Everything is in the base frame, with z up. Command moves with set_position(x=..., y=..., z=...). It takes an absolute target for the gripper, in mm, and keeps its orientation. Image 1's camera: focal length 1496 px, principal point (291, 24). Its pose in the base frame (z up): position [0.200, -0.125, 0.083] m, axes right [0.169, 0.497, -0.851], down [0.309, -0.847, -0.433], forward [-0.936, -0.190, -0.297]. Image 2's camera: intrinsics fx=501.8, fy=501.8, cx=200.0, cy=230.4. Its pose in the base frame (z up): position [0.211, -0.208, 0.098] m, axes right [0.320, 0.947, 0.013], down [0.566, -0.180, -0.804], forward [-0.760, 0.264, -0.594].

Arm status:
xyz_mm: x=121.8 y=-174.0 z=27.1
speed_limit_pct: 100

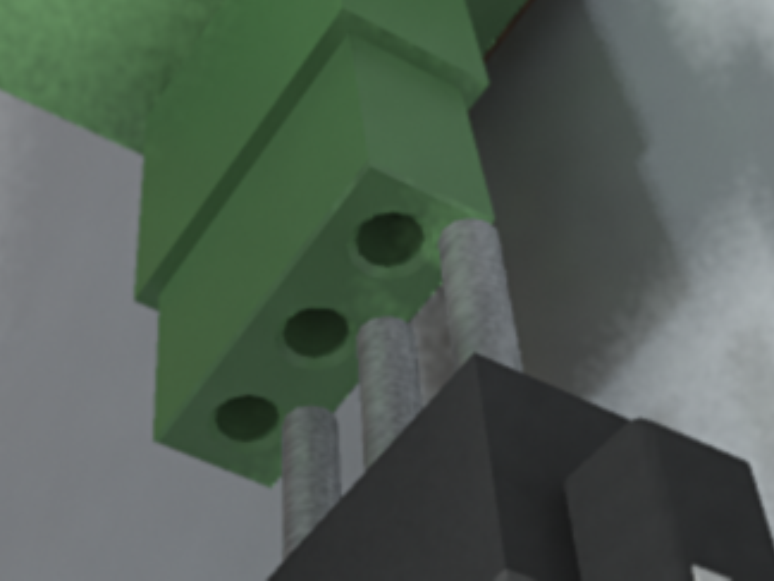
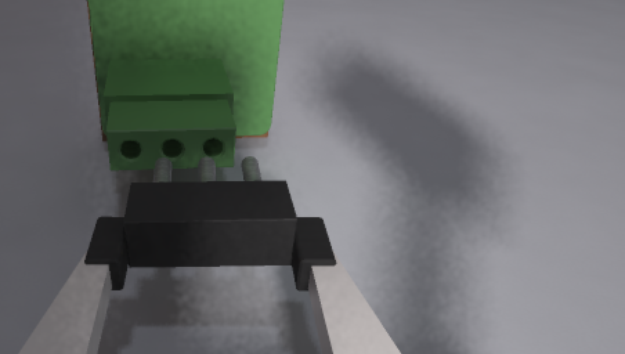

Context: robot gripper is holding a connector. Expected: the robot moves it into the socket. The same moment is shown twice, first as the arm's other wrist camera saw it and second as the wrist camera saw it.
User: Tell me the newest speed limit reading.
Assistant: 100%
